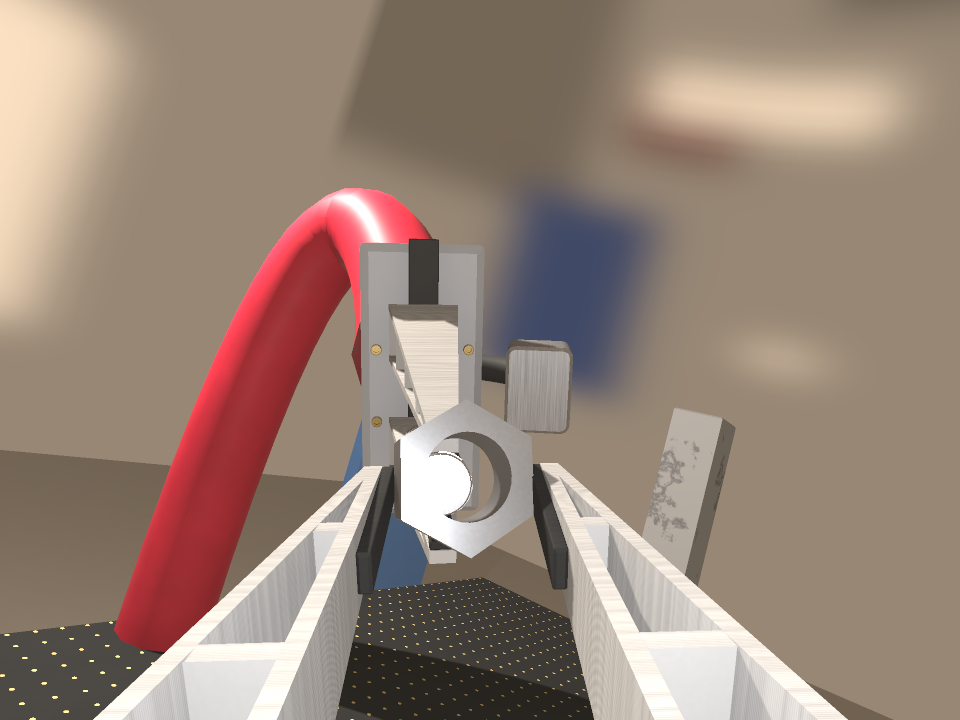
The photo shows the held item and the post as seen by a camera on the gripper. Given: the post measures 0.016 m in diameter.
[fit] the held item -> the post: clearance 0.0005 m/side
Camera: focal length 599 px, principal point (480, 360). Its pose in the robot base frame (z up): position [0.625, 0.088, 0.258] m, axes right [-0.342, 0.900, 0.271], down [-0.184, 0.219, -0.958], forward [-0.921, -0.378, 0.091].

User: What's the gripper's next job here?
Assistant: Tilt the held item's tail end 6° to the left and 9° toward the bottom of the picture, pivoting on its leading end. Shift the held item 1.5 mm to the left and 4.2 mm toward the bottom of the picture. Then push it straight on.
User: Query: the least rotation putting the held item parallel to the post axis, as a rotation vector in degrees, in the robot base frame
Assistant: [-5, 9, -3]
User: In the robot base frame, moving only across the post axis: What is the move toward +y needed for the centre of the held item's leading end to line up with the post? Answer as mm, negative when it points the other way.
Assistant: -0.2
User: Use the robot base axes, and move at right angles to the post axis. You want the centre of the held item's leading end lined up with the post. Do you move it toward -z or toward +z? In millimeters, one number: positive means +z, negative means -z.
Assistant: -4.5
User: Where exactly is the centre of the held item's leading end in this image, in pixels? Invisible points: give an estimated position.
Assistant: (455, 478)
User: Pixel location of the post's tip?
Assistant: (440, 484)
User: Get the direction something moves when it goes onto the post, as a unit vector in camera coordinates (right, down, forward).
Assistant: [-0.14, 0.06, 0.99]
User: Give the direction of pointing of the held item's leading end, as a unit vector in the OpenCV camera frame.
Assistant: [-0.23, 0.22, 0.95]
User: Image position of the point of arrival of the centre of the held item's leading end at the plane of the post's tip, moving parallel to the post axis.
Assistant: (447, 467)
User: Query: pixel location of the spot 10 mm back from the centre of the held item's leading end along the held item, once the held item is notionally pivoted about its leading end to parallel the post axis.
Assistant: (460, 485)
